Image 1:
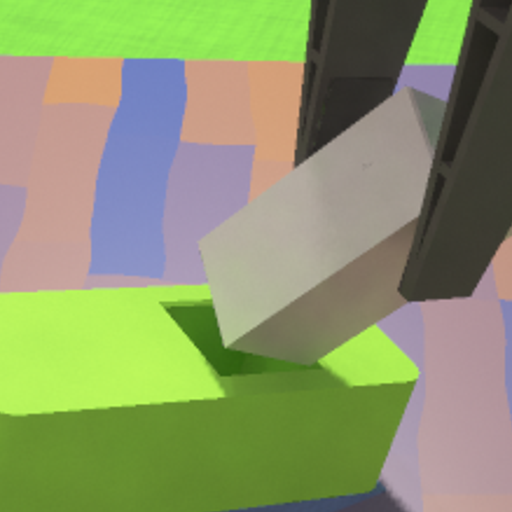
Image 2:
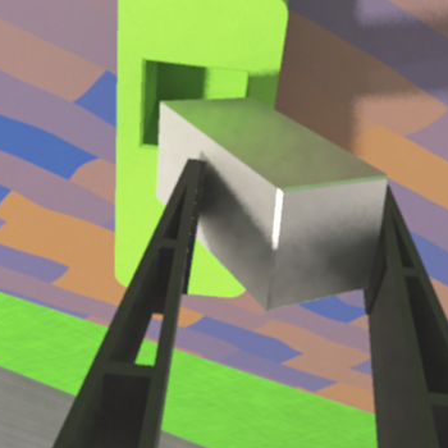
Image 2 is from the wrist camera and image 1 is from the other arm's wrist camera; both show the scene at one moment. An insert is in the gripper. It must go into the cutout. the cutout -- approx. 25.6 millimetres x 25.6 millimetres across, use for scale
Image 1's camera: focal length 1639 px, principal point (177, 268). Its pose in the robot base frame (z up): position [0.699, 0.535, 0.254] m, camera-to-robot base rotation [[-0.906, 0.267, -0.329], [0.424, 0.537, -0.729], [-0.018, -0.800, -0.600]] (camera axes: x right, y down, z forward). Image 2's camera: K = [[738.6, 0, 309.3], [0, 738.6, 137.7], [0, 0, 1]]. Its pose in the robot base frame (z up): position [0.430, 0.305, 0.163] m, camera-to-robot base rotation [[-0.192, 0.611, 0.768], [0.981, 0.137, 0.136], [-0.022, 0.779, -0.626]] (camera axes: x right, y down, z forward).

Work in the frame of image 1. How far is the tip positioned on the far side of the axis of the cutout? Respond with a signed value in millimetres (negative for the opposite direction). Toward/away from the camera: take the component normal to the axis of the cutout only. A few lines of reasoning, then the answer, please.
Image 1: tip at (252, 305), cutout at (244, 334)
Image 2: tip at (203, 145), cutout at (193, 110)
Let g be the gap along the axis, d the offset away from image 1's camera, and s the offset to the right in image 1
s ≈ -0.3 mm
In image 1 it looks 6.1 mm out along the axis: 0.87 g + 0.49 d = 6.1
In image 2 it looks 4.1 mm across the axis (right is positive): -0.83 d + 0.56 s = 4.1
Solving: g = 9.9 mm, d = -5.1 mm
So: -5.1
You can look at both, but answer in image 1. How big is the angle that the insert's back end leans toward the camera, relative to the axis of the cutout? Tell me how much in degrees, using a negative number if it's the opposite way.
13
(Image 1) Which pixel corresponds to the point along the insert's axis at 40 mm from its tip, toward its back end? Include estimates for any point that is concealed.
(396, 205)
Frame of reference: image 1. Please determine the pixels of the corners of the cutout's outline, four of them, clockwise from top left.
(163, 303), (264, 298), (326, 365), (222, 374)
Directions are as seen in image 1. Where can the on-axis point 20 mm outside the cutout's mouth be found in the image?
(271, 252)
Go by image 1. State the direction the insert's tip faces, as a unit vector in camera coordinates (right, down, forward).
[-0.65, 0.48, 0.59]
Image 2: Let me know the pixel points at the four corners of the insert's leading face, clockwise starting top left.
(161, 103), (248, 98), (241, 183), (157, 193)
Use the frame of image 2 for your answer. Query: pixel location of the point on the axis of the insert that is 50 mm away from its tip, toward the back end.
(307, 225)
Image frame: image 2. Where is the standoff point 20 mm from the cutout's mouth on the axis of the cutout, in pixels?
(184, 155)
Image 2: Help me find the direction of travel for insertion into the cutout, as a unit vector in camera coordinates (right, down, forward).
[-0.03, -0.55, 0.83]
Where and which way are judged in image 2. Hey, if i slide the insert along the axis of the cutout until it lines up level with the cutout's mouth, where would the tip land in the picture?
(207, 124)
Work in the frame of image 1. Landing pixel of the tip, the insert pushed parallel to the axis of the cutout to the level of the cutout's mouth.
(238, 345)
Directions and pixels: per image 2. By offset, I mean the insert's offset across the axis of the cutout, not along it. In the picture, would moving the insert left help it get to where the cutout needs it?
Yes
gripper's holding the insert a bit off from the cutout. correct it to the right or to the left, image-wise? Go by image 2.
to the left
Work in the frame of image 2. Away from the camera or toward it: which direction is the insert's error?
Away from the camera.
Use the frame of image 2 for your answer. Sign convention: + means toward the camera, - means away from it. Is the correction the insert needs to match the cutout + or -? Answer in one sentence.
The correction is +.
